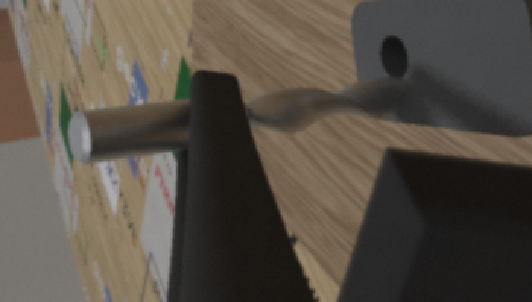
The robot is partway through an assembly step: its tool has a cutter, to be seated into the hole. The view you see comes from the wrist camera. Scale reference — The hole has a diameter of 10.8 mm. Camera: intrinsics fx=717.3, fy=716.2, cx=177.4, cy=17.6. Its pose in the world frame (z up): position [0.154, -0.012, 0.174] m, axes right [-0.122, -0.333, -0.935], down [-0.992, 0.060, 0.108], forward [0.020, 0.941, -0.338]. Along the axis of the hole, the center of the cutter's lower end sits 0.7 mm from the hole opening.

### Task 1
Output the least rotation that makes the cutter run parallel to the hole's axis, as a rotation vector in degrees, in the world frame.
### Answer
[-8, -3, 0]
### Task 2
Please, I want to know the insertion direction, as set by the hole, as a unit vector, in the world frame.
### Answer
[0.00, 0.00, -1.00]
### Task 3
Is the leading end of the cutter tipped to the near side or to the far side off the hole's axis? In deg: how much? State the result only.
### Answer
8.1° to the far side
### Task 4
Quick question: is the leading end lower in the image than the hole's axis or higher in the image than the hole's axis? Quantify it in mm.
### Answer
9.4 mm lower
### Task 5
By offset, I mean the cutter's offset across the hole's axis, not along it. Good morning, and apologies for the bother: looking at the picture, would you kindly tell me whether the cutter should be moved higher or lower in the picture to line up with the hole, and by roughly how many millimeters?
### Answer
Higher, by 9.4 mm
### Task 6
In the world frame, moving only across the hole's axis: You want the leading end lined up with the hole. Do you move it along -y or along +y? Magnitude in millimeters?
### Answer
0.1 mm +y
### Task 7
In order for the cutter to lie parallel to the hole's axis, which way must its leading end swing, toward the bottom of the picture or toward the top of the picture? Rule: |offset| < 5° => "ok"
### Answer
ok
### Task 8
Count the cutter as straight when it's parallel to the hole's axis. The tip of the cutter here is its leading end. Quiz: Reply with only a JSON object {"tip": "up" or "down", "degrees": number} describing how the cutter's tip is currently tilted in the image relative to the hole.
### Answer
{"tip": "down", "degrees": 2.1}
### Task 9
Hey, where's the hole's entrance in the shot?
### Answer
(393, 57)
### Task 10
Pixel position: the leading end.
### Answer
(396, 96)
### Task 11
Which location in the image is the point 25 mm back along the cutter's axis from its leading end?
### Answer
(314, 107)
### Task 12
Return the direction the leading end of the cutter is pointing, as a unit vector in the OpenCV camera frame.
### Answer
[0.89, -0.05, 0.46]
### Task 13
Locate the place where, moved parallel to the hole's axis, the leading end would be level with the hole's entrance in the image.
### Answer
(399, 96)
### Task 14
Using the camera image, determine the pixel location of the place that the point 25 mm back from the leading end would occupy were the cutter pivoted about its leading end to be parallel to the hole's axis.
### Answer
(306, 112)
